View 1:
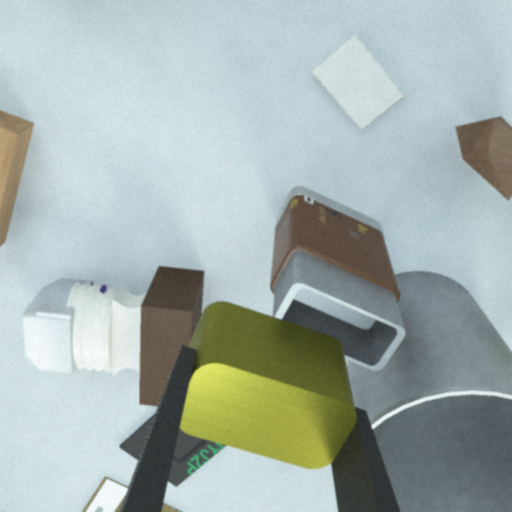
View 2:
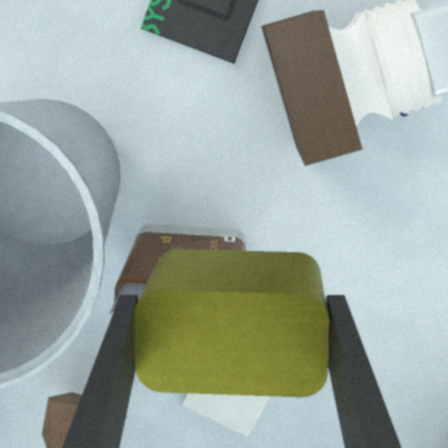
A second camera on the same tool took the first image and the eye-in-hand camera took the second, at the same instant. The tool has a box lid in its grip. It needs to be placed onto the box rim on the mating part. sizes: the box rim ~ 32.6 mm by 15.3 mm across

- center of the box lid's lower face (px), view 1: (265, 350)
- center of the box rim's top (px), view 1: (338, 328)
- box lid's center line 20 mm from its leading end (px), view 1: (266, 405)
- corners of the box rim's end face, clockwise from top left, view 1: (295, 280), (408, 330), (379, 373), (269, 326)
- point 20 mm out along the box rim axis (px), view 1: (343, 379)
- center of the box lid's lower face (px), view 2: (237, 294)
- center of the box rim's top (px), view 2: (174, 345)
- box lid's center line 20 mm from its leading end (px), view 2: (231, 334)
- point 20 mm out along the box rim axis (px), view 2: (166, 391)
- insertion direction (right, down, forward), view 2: [0.00, -0.10, 0.99]
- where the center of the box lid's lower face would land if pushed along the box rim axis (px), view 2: (237, 292)
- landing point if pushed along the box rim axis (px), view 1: (265, 347)

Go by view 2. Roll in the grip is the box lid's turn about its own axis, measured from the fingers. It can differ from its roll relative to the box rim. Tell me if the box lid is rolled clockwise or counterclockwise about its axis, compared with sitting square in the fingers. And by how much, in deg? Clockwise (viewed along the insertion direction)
0 degrees

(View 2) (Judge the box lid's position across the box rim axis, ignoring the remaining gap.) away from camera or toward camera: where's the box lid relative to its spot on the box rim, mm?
toward camera, 14.5 mm

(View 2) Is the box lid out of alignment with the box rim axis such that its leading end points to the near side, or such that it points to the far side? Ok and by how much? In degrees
near side, 1 degree

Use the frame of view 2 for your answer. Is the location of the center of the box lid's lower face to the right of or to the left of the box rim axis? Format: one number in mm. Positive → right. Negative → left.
13.8

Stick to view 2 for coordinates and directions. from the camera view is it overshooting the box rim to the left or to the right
to the right

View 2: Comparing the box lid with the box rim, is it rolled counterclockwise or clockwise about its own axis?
counterclockwise

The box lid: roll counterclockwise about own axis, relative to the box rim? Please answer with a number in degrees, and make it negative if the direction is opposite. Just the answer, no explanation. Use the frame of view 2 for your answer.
3

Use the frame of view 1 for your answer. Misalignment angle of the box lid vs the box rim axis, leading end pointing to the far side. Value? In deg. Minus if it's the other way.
-1
